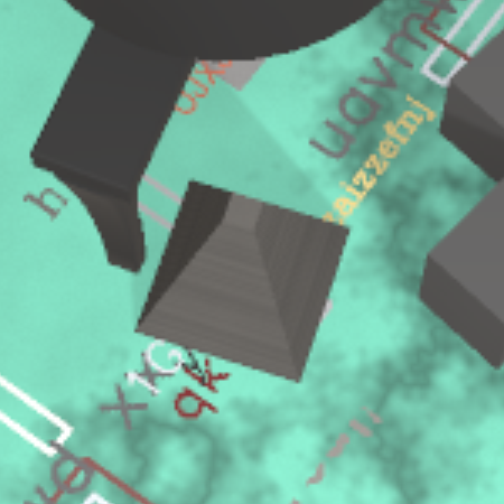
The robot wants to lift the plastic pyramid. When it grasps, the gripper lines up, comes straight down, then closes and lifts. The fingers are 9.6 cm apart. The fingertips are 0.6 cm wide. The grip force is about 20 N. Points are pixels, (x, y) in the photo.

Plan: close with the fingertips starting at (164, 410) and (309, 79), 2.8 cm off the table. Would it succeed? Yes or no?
Yes
